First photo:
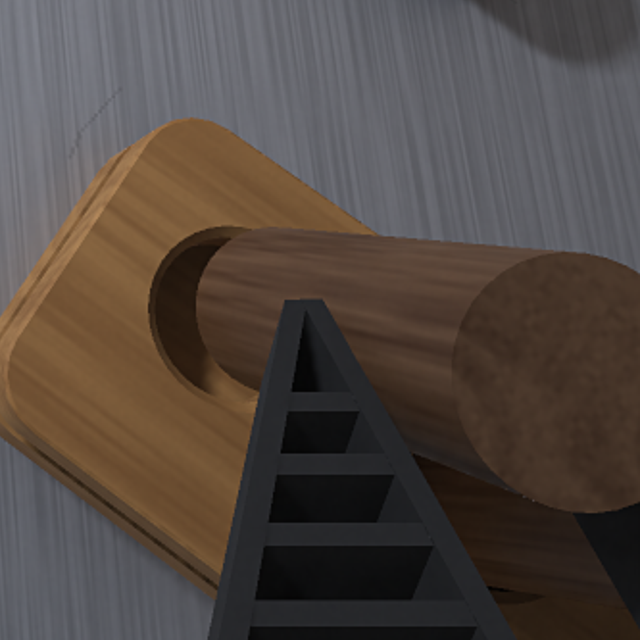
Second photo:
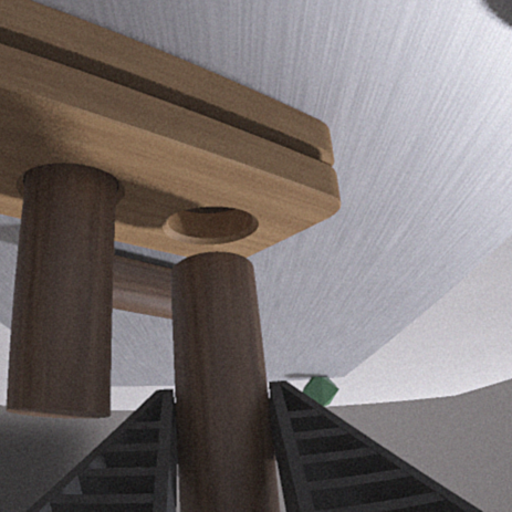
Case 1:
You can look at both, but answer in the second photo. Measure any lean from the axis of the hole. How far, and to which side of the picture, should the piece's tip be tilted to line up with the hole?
2° to the right
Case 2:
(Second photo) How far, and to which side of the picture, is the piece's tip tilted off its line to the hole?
2° to the left
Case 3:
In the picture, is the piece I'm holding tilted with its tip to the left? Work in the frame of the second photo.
Yes
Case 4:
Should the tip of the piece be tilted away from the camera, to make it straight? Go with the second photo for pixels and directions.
No
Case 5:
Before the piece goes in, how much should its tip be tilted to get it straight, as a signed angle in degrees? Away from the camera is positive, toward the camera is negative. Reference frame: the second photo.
-10°
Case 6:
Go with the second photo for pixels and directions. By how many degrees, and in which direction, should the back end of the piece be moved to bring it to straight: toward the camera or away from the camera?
10°, away from the camera
